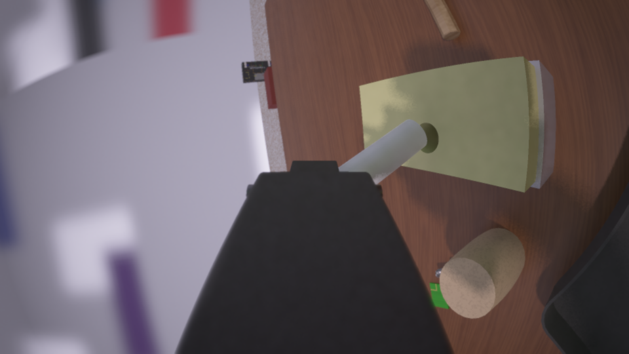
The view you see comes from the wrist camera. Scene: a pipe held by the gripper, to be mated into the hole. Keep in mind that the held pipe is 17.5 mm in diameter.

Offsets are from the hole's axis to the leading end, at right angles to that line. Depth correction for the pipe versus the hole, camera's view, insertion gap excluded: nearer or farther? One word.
farther
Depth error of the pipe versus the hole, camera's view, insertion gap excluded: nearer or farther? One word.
nearer
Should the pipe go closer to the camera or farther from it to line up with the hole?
Farther
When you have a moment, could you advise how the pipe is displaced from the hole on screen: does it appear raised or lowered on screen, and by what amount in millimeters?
Raised, 3.1 mm
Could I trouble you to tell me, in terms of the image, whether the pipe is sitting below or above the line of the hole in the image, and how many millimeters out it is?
Above, 3.1 mm
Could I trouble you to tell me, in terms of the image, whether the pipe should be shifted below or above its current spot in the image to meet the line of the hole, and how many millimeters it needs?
Below, 3.1 mm
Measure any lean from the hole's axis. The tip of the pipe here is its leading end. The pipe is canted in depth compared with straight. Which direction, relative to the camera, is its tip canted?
Toward the camera
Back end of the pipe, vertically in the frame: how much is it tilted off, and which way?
25°, down
